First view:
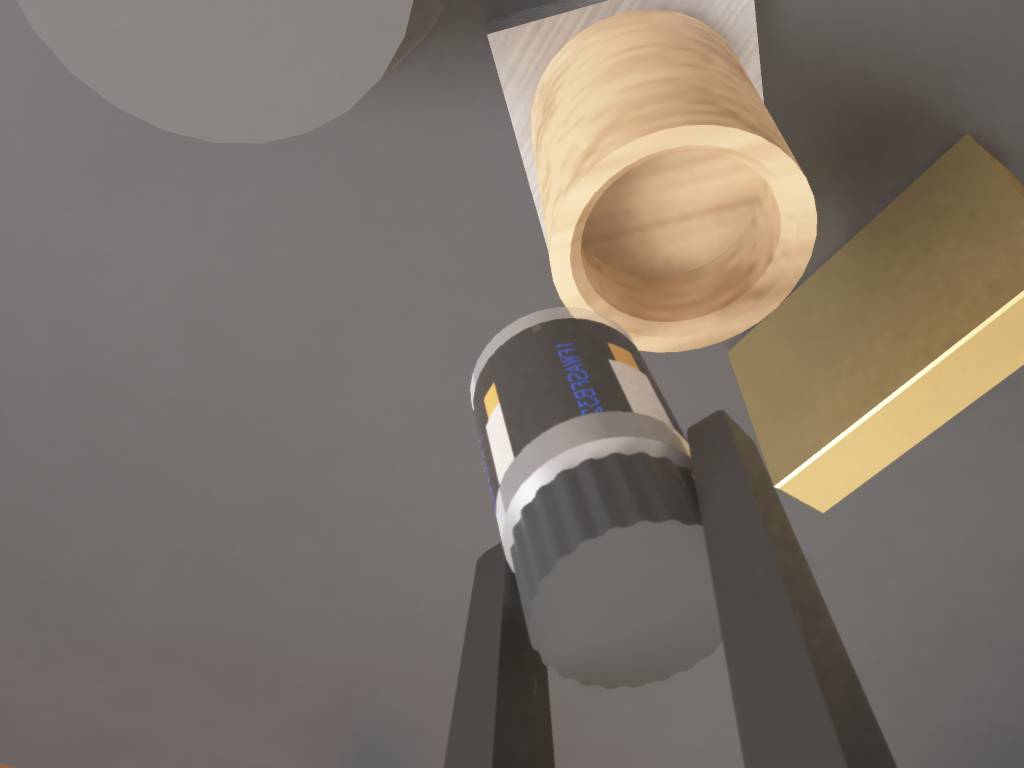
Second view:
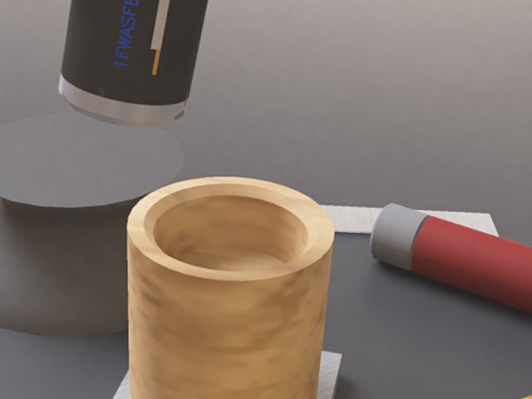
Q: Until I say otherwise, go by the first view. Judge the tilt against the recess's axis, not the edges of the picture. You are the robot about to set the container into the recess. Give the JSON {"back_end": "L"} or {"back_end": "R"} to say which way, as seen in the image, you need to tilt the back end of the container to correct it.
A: {"back_end": "L"}
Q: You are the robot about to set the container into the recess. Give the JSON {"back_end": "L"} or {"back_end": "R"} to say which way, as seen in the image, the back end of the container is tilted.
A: {"back_end": "R"}
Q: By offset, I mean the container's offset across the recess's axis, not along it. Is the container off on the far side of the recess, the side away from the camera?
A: Yes
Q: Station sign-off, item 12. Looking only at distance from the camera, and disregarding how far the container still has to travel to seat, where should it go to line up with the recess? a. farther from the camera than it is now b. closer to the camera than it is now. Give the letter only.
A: b
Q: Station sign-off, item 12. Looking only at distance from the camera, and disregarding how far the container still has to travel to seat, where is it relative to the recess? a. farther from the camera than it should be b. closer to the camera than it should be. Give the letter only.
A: a
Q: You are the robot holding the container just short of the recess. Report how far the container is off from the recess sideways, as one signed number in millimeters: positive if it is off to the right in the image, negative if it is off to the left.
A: -24.0 mm
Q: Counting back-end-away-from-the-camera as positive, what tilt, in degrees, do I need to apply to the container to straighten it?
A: 8 degrees
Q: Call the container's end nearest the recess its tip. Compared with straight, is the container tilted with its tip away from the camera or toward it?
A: It's tilted with its tip away from the camera.
